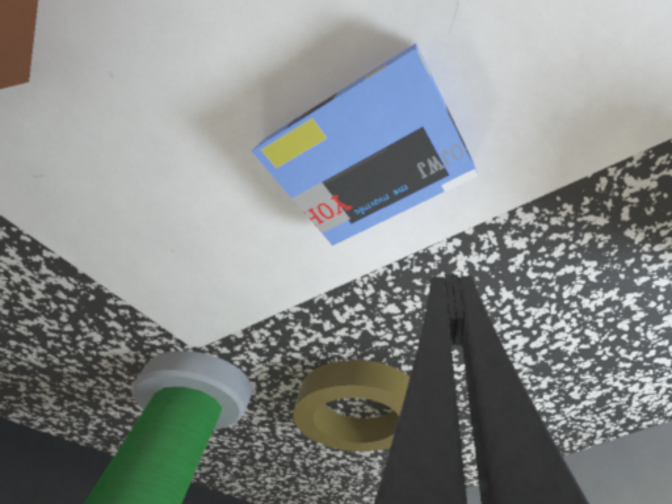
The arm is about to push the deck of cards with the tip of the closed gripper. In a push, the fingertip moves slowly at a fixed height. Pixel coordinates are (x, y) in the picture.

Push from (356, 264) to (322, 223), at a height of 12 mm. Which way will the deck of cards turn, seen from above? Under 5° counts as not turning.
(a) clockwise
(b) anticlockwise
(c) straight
a

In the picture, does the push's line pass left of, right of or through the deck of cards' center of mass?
Left of it

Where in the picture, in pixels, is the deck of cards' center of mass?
(369, 156)

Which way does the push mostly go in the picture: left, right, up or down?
up
